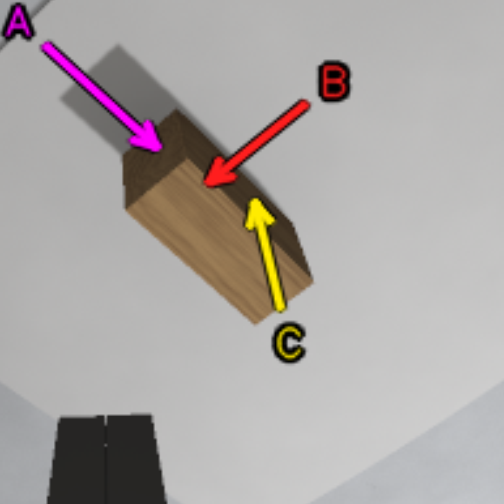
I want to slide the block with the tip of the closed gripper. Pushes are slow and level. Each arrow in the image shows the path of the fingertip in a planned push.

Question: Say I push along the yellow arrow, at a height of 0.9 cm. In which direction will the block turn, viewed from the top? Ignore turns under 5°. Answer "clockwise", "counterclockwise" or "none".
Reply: counterclockwise
